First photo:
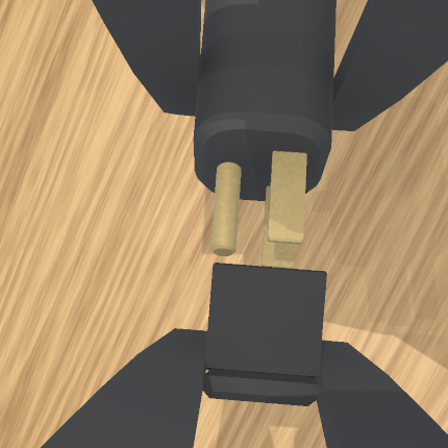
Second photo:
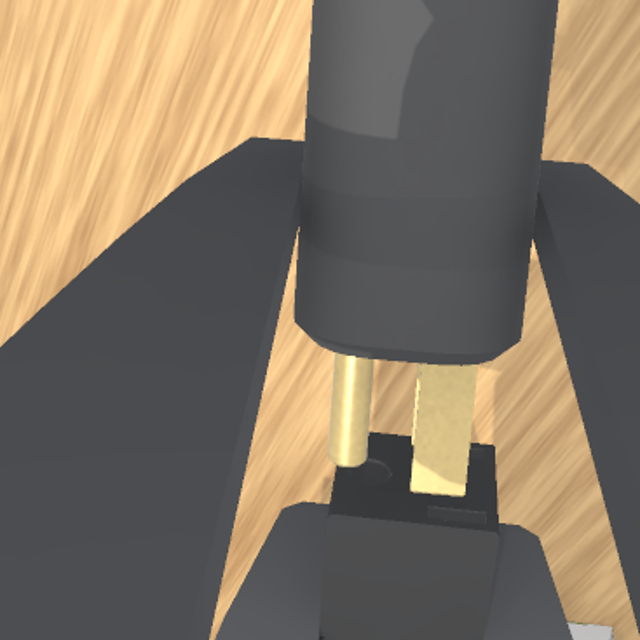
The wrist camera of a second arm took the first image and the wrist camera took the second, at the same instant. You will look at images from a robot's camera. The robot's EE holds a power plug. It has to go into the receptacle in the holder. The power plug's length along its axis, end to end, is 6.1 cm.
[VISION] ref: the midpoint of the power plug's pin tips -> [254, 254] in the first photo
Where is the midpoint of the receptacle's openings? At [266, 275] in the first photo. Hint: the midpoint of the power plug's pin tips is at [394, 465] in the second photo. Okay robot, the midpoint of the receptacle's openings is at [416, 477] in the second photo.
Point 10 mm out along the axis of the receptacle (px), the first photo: [271, 223]
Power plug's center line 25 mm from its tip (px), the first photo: [261, 136]
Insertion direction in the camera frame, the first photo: [-0.08, 1.00, -0.02]
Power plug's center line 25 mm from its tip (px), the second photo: [411, 268]
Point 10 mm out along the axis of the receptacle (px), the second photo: [423, 410]
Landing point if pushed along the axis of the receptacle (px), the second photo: [392, 486]
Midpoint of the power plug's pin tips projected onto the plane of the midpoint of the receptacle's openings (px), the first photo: [252, 272]
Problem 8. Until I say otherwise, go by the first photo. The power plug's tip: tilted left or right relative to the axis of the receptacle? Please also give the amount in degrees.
1 degree right
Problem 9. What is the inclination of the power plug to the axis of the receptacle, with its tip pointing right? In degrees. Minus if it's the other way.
+1
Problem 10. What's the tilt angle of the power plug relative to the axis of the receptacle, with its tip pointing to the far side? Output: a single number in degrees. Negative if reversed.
-12
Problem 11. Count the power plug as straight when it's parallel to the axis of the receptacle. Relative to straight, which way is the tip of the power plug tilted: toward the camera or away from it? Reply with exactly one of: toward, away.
toward
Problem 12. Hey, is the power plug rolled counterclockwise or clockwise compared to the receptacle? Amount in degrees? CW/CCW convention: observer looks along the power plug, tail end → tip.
1 degree counterclockwise
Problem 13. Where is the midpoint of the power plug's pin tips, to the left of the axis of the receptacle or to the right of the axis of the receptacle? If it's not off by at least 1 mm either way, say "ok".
Left
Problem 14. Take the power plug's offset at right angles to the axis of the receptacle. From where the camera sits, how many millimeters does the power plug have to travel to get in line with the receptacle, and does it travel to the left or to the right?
2.8 mm, to the right
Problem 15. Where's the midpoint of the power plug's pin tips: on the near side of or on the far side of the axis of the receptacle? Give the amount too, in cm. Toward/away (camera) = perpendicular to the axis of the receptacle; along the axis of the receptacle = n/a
0.25 cm to the near side
